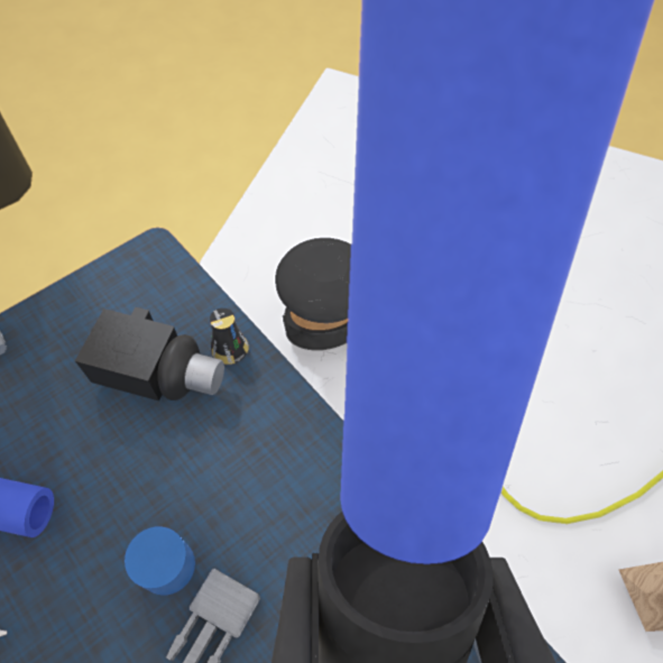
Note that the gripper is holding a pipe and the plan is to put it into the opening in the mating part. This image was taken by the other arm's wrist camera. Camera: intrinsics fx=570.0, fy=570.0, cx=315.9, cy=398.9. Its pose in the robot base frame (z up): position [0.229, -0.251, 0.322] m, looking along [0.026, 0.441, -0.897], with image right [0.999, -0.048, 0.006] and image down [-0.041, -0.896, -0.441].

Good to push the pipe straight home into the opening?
Yes. It's lined up and straight, so push it straight in.
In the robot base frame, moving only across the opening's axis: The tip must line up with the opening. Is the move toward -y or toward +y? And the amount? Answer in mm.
0 mm
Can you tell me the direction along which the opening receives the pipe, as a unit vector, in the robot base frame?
[-0.01, -0.41, -0.91]
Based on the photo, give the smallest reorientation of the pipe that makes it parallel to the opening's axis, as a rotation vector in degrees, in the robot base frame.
[0, 0, 0]
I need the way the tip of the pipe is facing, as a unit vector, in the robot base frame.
[-0.02, -0.41, -0.91]
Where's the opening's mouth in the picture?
(404, 559)
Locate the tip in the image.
(415, 499)
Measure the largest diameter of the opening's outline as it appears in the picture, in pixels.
150
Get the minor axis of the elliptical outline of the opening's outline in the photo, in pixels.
122
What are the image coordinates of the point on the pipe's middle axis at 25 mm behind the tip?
(433, 391)
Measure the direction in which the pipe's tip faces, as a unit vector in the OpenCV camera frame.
[0.00, 0.77, 0.64]
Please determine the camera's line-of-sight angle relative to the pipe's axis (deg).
41
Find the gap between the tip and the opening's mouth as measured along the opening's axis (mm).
19
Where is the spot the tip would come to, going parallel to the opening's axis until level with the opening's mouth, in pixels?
(405, 561)
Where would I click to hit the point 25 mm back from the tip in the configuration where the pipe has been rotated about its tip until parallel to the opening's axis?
(433, 391)
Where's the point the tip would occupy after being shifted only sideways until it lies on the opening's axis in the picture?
(415, 496)
